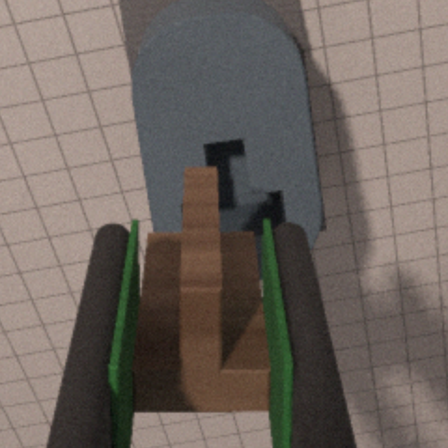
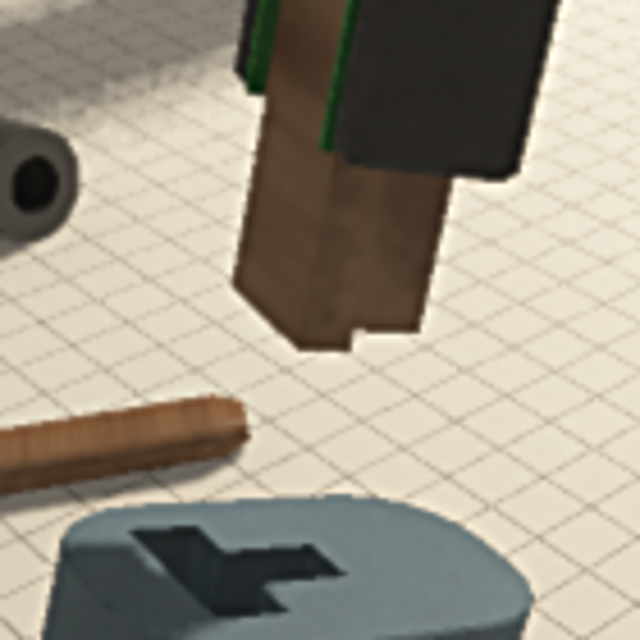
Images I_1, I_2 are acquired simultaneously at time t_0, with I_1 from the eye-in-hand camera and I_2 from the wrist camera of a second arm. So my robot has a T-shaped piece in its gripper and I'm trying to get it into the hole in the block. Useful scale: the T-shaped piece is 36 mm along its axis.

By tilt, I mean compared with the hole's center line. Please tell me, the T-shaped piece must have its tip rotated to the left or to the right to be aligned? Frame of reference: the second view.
To the left.
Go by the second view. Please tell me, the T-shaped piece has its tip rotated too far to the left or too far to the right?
Too far to the right.
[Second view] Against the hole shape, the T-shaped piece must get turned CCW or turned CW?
CCW
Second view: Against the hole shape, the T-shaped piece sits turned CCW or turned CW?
CW
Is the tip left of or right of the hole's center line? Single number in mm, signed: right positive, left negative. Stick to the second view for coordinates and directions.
2
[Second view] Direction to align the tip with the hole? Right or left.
Left
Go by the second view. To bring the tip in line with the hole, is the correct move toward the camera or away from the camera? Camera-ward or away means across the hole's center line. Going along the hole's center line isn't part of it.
Toward
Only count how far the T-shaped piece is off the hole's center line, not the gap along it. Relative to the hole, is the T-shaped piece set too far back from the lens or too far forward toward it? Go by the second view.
Too far back from the lens, 7 mm.
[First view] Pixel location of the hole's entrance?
[230, 190]
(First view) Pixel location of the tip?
[200, 216]
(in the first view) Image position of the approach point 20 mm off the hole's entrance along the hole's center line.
[234, 236]
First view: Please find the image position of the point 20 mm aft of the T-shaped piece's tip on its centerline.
[201, 282]
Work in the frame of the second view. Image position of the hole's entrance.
[253, 566]
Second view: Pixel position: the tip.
[337, 323]
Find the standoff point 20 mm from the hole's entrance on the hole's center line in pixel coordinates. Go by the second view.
[299, 384]
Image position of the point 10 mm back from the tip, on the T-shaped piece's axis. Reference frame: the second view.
[357, 228]
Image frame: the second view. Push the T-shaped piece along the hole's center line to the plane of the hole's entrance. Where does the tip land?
[281, 542]
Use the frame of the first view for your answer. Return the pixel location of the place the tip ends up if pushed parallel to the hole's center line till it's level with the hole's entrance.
[200, 161]
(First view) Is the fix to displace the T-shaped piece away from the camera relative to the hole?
Yes
